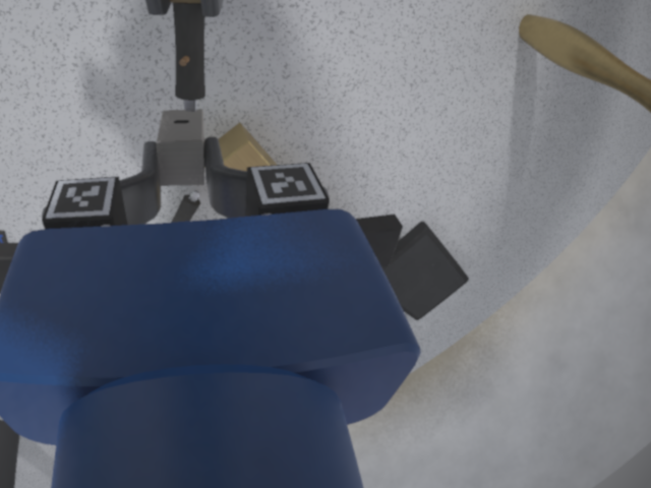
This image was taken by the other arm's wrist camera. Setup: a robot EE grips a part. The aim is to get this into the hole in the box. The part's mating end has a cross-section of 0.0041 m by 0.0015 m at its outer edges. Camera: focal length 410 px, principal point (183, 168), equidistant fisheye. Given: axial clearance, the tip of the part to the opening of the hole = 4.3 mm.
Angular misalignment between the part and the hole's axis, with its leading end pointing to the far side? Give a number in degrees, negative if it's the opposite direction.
0
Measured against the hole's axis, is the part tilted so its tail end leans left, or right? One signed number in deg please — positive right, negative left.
2
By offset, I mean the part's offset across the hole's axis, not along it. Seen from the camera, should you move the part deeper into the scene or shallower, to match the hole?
Deeper
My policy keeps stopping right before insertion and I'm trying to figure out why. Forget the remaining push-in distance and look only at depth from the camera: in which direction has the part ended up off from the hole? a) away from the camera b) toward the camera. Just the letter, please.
b
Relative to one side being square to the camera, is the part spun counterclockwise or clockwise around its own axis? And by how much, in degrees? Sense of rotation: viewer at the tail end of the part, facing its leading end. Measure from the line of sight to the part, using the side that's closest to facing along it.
Can't tell exactly from this view: probably between 38° clockwise and 2° clockwise. I'd look again from closer, or from another side.
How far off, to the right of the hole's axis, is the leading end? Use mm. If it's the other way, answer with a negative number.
3.0
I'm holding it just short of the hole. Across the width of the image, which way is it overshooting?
To the right.
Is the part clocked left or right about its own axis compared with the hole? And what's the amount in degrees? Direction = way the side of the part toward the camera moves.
Unclear from this view: probably between 45° left and 9° left. A closer look or another angle would help.
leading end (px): (190, 110)
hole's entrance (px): (181, 121)
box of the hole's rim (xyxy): [174, 120, 188, 123]
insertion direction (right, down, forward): [0.06, 0.83, 0.55]
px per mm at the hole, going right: 3.1
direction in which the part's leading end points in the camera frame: [0.02, 0.84, 0.54]
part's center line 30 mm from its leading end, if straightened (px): (184, 16)
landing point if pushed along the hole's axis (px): (191, 122)
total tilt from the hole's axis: 2°
